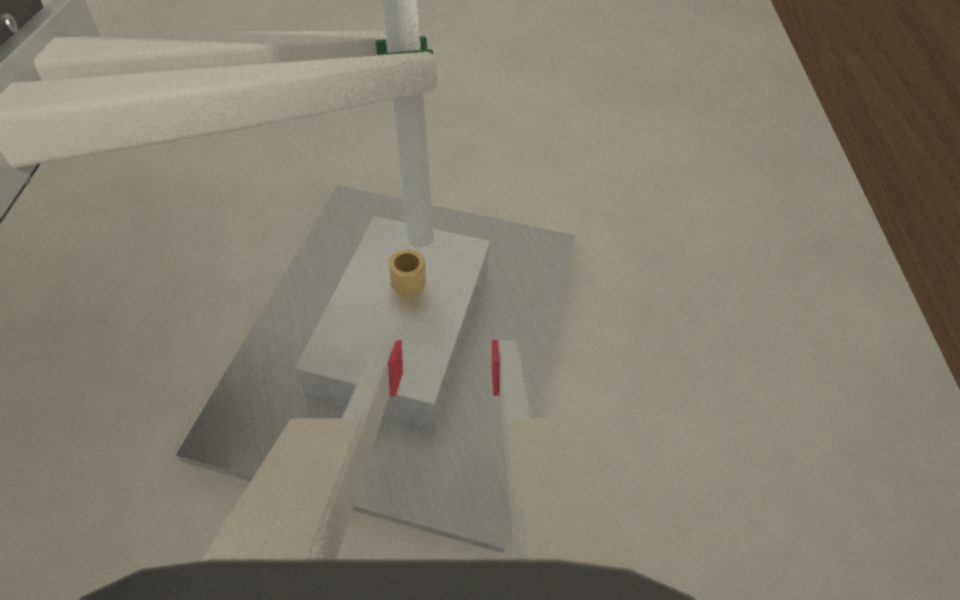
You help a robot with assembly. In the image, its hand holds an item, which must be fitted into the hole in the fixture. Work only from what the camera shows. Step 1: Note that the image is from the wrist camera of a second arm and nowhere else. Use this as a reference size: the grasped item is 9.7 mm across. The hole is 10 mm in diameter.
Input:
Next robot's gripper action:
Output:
Swing the item's rear end 12 deg towards the camera, pivoting on its lower end. Move the item 6 mm left. Then slide it straight in.
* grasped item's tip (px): [421, 239]
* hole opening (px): [406, 262]
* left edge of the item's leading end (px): [408, 240]
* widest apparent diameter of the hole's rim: 26 px
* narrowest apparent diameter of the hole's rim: 19 px
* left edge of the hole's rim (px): [393, 263]
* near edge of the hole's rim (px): [407, 272]
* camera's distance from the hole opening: 23.4 cm
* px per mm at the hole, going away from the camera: 1.9
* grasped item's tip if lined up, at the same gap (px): [404, 241]
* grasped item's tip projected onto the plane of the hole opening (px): [422, 261]
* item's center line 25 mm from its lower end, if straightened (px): [418, 188]
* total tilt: 12 deg
